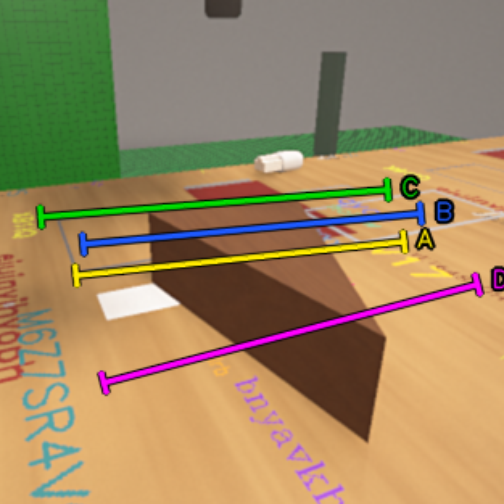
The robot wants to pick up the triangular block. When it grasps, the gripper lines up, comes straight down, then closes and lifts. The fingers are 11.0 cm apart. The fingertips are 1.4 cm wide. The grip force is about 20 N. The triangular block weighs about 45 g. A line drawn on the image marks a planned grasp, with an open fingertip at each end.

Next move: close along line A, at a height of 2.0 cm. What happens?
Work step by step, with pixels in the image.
Open fingertips: [76, 275] and [404, 241]
Way in: clear.
The fingers overlap it by 0.9 cm from their tips.
Width at the pads: 4.3 cm
Once gripped, the pads press on it about 20° from head-on.
Weight: about 45 g
Center of mass: [257, 272], 0.1 cm horizontally from the middle of where it's gripped
The pads can hold that.
Answer: It's held firmly, and lifts cleanly.
